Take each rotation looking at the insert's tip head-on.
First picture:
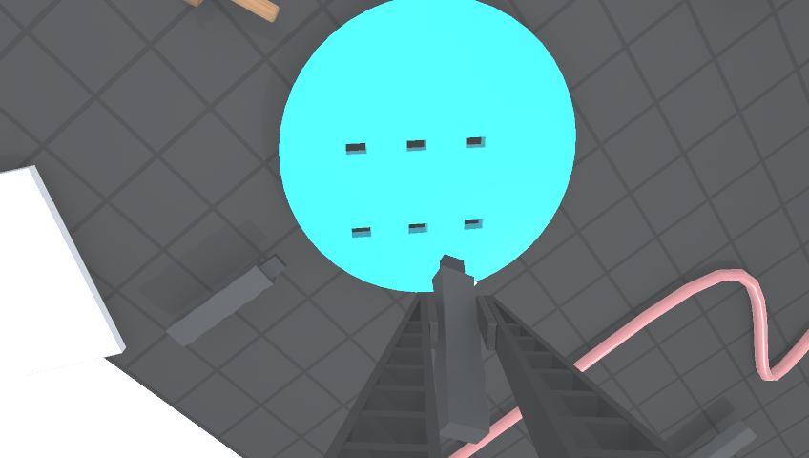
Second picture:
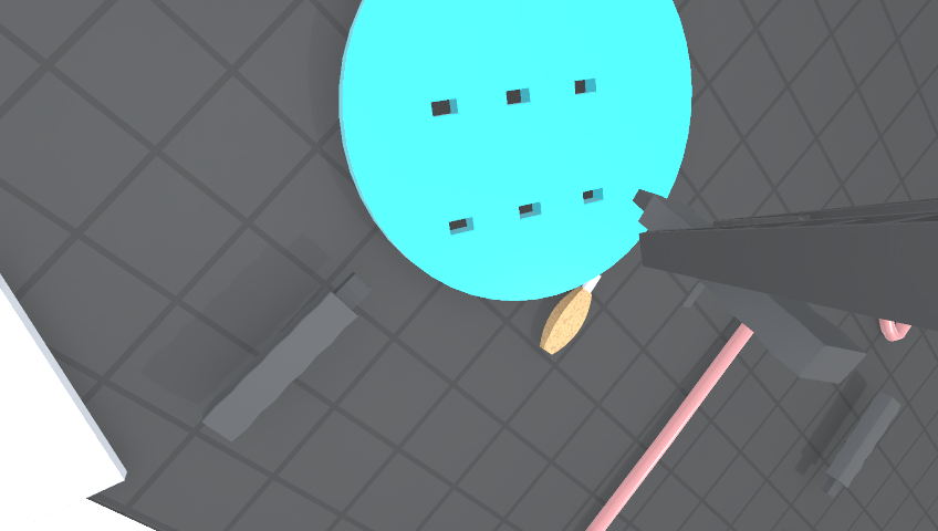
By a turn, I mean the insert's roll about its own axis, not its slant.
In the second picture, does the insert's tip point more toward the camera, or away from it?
away
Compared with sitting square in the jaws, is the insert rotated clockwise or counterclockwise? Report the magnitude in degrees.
24° counterclockwise
